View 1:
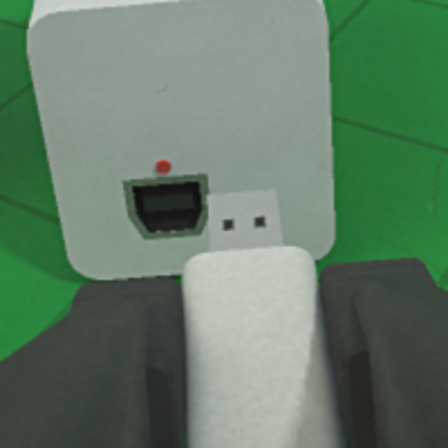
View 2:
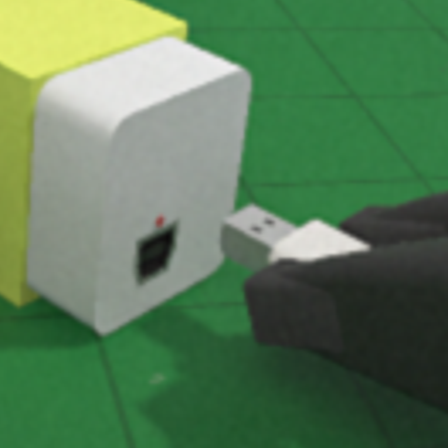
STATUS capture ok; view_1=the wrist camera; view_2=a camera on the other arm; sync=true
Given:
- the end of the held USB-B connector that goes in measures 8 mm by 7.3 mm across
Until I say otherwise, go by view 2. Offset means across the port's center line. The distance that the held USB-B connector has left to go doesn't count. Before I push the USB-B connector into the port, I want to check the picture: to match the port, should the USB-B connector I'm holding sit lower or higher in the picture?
lower
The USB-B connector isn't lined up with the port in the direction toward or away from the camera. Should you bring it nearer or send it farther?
Nearer
